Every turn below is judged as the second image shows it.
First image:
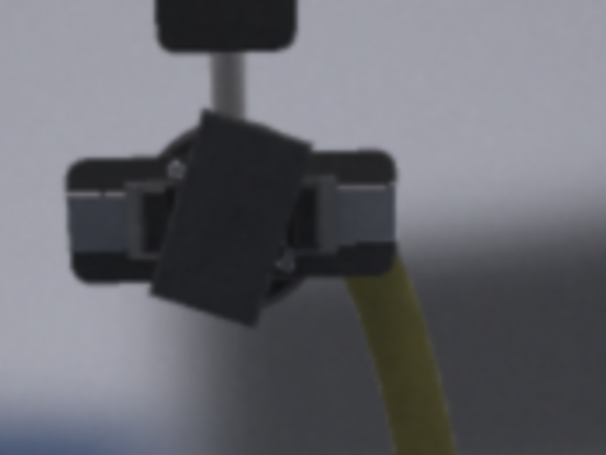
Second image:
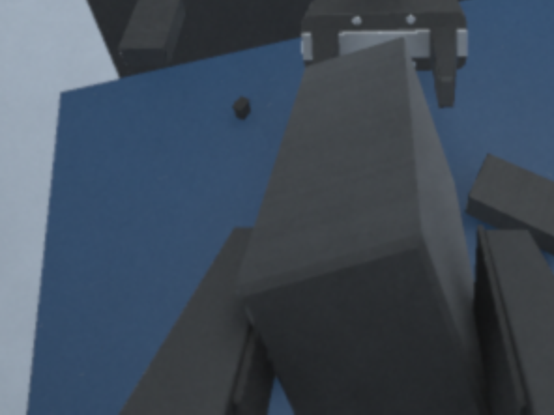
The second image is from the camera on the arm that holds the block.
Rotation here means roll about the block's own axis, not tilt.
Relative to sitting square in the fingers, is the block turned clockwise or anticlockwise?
Anticlockwise
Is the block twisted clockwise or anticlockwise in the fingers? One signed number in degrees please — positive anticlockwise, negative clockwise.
19
